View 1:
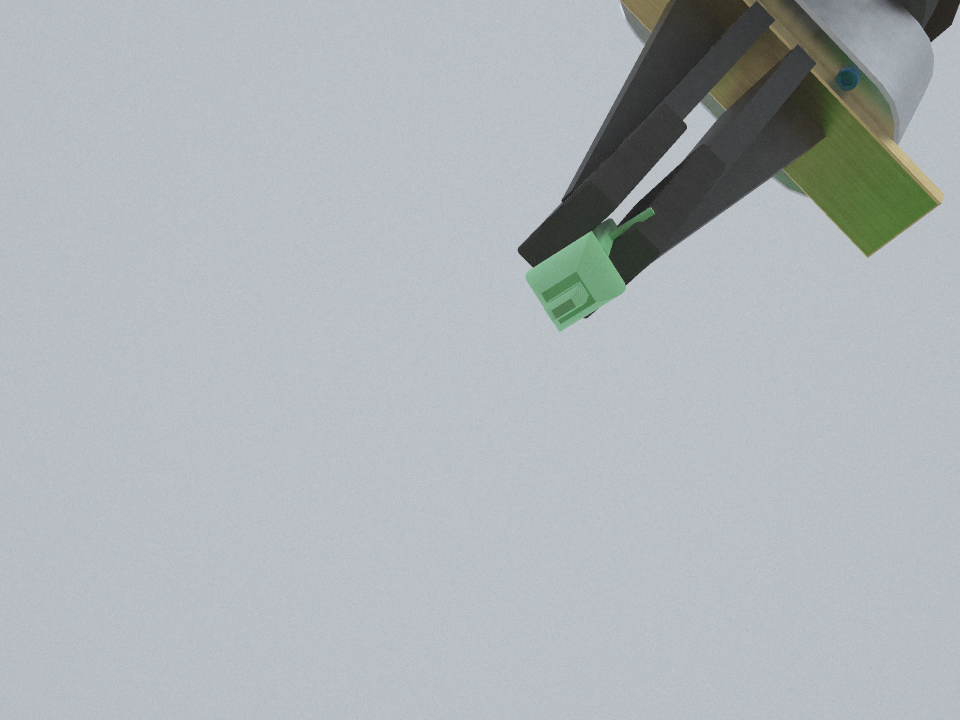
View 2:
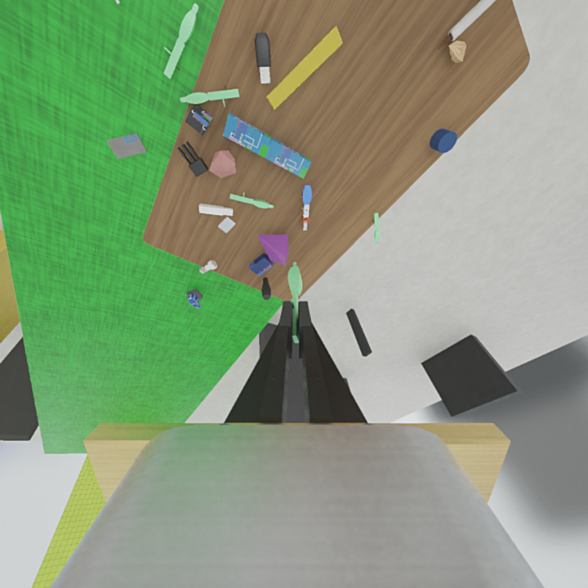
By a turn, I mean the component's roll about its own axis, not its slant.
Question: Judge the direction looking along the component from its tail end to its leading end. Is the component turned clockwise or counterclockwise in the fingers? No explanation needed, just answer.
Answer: Counterclockwise
